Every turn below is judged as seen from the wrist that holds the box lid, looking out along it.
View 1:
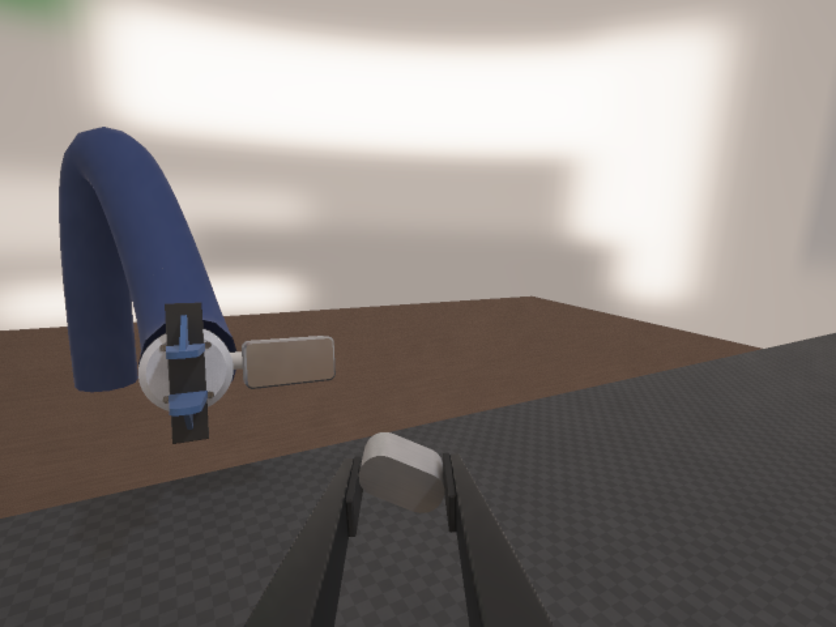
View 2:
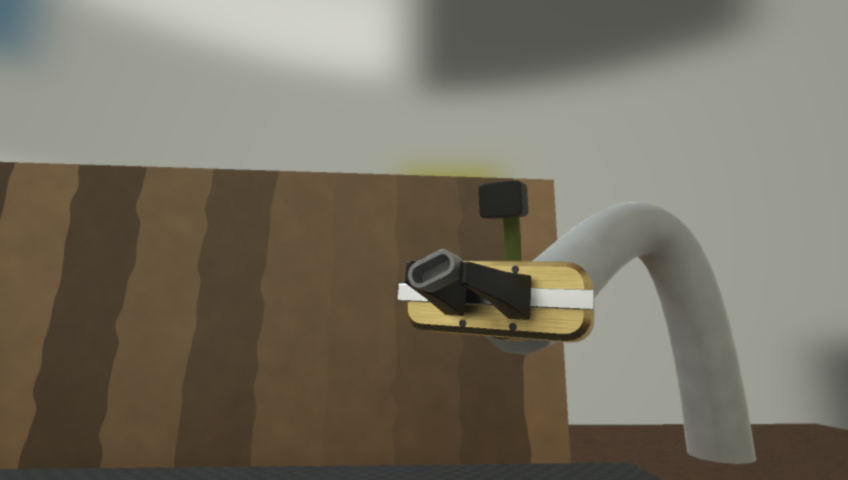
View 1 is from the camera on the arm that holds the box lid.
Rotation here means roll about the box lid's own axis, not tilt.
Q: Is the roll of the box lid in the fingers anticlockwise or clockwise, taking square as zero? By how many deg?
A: Clockwise, 26 degrees

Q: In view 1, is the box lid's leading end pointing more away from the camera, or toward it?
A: Away
